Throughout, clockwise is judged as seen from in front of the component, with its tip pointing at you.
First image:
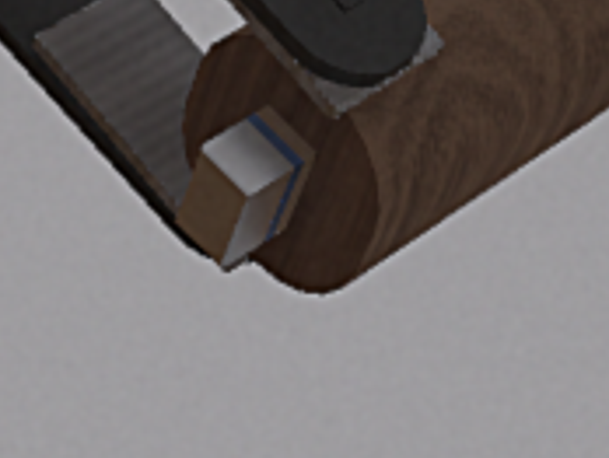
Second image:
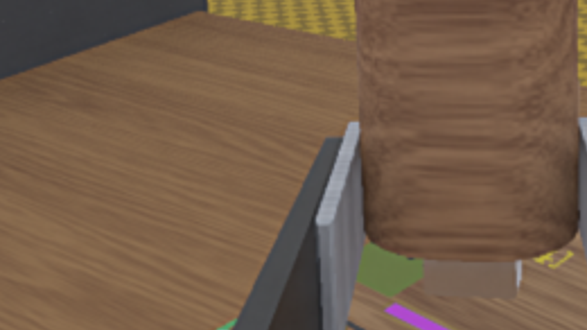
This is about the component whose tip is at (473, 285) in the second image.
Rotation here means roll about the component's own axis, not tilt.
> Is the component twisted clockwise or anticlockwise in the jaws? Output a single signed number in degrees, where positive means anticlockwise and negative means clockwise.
8
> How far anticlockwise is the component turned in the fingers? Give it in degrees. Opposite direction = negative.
8
